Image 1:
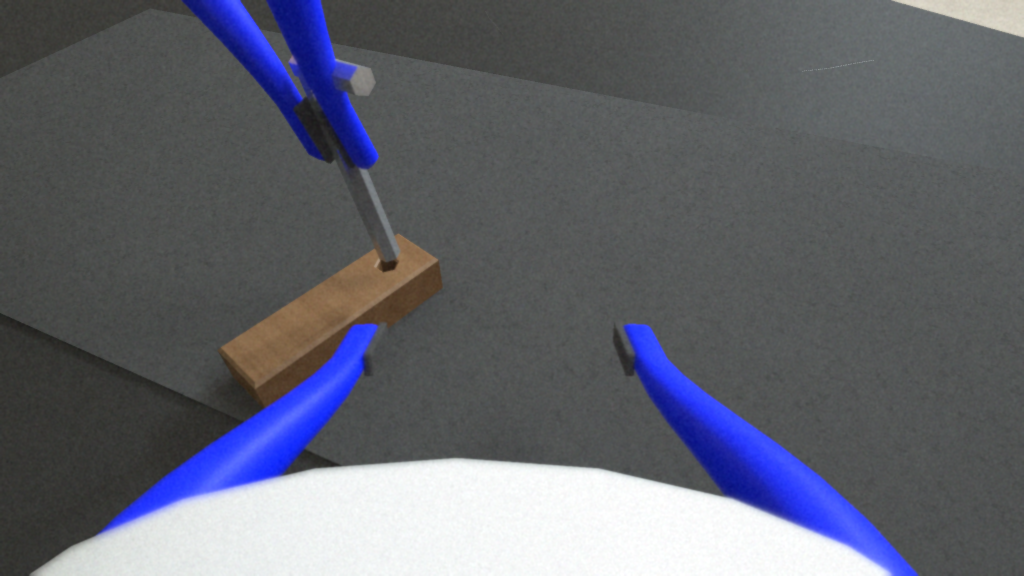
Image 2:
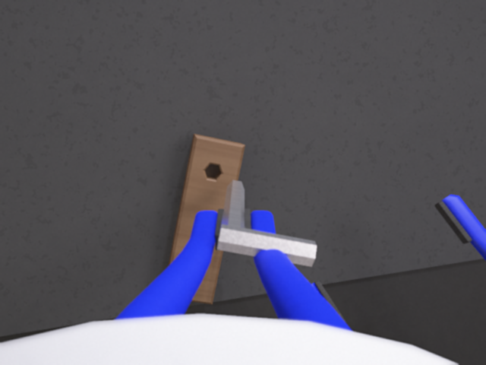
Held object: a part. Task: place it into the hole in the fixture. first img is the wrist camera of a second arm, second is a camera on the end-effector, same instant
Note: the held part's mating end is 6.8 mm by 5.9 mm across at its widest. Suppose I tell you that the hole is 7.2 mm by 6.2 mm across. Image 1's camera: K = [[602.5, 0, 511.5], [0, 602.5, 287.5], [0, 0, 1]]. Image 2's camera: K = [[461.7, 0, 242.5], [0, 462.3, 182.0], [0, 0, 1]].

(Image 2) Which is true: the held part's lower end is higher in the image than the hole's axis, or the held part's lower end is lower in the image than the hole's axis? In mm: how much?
Lower, 4.9 mm
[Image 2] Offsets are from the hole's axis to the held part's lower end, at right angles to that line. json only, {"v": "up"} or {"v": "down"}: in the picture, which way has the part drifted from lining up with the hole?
{"v": "down"}
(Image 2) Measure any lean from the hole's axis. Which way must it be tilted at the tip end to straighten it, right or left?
left
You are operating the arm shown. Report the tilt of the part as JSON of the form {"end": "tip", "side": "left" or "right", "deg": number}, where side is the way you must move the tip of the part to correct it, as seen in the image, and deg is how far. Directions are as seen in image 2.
{"end": "tip", "side": "left", "deg": 8}
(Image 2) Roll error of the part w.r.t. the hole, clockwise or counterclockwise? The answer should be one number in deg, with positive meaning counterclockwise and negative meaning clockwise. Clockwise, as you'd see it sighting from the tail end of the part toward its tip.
1
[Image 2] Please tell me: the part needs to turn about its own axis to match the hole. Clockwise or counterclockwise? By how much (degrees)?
Clockwise, 1°
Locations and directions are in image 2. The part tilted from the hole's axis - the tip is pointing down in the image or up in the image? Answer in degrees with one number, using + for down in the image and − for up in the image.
-4
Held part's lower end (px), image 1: (390, 255)
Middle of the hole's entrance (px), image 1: (386, 263)
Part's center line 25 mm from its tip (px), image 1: (362, 190)
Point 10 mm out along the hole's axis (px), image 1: (381, 241)
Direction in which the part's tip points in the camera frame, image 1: [0.18, 0.70, 0.69]
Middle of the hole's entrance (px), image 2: (213, 172)
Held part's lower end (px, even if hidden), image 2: (235, 187)
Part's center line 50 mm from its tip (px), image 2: (233, 225)
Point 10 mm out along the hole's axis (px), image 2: (215, 175)
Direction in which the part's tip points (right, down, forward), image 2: [0.00, -0.20, 0.98]
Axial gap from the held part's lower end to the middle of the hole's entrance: 11.2 mm
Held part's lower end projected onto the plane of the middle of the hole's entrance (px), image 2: (232, 183)
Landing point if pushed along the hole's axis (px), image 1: (396, 281)
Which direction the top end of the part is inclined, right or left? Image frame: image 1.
It is inclined to the left.
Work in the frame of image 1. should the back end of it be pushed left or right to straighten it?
right
